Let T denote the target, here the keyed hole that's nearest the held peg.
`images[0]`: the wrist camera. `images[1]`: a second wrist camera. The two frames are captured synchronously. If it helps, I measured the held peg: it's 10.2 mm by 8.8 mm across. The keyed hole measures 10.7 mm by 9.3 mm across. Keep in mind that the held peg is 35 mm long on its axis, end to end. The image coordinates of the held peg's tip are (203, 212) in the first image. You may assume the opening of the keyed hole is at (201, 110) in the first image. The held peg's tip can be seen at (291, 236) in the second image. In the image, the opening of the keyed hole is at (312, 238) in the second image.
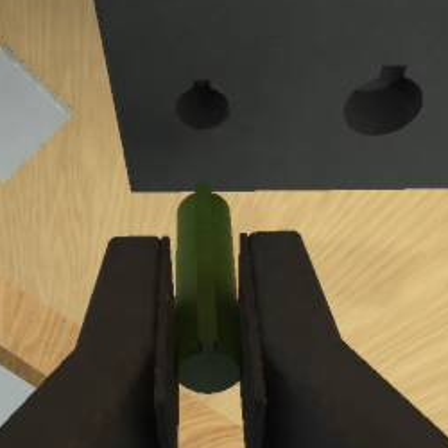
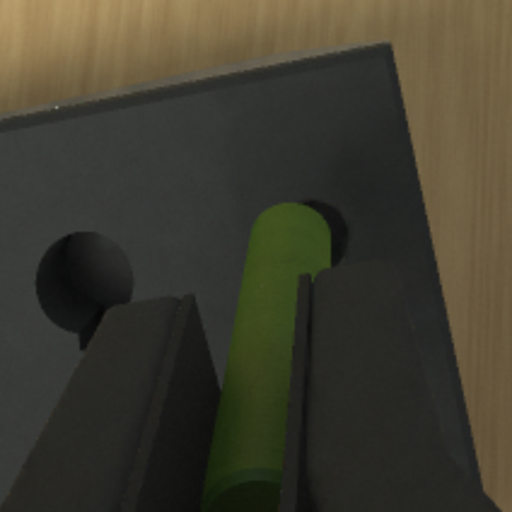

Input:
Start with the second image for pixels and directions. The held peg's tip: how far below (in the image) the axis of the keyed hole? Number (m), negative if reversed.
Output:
-0.0048
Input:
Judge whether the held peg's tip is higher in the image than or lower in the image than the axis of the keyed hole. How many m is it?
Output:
higher, 0.0048 m
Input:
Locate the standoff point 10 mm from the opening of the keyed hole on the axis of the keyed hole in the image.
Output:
(307, 261)
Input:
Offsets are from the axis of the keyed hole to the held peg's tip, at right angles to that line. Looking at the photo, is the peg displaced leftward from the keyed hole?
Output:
Yes
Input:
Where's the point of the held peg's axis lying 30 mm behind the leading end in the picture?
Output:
(267, 464)
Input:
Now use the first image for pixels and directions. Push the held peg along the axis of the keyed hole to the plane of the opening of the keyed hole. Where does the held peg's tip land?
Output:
(204, 132)
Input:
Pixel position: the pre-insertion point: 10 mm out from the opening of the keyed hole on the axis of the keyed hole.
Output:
(201, 154)
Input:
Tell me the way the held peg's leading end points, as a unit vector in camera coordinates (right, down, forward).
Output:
[-0.01, -0.69, 0.72]
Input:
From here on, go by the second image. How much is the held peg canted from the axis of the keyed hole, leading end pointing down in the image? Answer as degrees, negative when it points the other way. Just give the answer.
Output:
-18
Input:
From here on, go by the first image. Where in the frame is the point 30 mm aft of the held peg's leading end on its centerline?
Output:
(207, 343)
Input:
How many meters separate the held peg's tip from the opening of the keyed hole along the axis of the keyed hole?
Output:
0.0179 m
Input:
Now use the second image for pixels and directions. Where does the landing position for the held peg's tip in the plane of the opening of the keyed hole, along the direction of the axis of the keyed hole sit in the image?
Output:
(302, 199)
